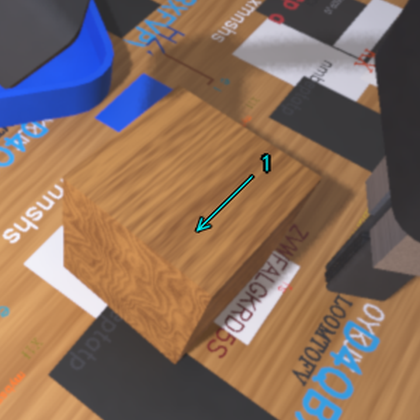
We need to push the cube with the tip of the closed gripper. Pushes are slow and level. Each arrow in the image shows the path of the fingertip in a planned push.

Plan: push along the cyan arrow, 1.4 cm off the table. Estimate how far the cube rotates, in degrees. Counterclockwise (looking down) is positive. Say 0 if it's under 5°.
0
